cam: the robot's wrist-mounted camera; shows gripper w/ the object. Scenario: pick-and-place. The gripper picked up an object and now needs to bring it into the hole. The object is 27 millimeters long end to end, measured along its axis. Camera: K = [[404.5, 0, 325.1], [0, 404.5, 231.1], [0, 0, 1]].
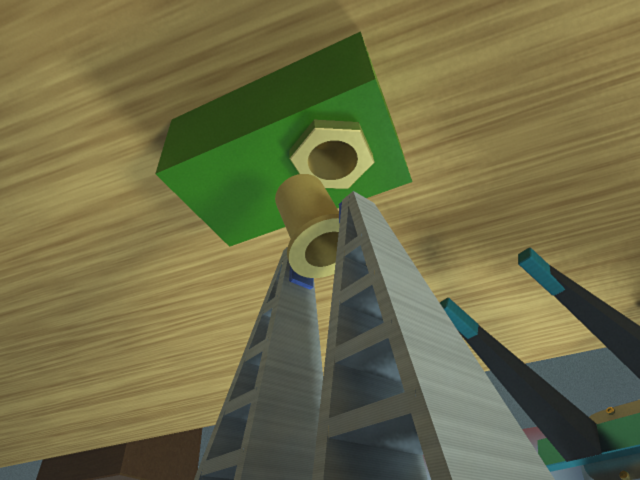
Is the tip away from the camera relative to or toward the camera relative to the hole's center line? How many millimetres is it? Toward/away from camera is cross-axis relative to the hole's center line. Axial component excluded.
Toward, 6.0 mm
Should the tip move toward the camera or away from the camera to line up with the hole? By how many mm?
Away, 6.0 mm
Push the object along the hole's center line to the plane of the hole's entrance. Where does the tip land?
[297, 151]
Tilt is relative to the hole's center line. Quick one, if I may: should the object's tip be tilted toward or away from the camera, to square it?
Toward
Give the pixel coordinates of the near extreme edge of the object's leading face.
[296, 174]
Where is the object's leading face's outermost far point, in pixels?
[303, 214]
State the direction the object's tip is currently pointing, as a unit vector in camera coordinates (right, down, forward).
[-0.33, -0.63, 0.70]
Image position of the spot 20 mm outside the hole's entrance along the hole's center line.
[337, 197]
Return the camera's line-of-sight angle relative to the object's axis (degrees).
39°
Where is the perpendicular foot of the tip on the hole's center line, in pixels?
[338, 204]
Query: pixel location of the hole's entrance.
[332, 161]
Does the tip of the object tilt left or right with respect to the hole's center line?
Left
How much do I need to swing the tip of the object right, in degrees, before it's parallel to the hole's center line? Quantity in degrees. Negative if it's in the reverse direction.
+15
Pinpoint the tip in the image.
[299, 195]
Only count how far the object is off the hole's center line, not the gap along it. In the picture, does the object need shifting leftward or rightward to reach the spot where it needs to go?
It needs shifting rightward.
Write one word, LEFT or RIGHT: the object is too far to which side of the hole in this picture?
LEFT
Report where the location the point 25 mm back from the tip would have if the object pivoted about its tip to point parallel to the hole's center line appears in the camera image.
[303, 254]
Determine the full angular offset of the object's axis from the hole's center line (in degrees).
16°
